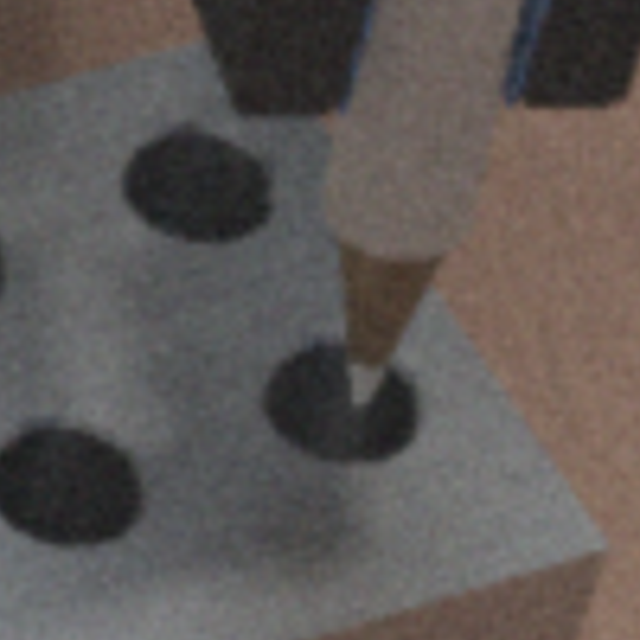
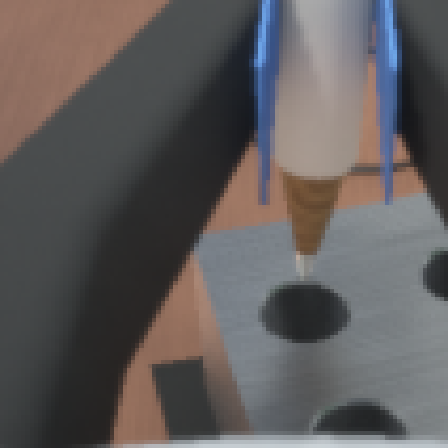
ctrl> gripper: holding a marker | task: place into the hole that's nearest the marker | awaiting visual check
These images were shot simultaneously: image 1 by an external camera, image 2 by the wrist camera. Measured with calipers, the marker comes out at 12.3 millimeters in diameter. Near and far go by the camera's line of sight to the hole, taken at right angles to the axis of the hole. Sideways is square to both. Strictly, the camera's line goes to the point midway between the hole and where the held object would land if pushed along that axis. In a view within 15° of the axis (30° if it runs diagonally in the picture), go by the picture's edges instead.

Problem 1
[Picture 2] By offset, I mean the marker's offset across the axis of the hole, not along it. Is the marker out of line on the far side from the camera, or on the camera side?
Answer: On the far side from the camera, 3.5 mm.
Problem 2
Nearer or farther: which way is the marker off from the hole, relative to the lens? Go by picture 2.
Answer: Farther
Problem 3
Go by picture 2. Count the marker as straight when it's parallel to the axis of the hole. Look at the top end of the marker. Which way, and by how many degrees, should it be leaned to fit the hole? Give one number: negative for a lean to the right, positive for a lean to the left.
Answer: +3.7°
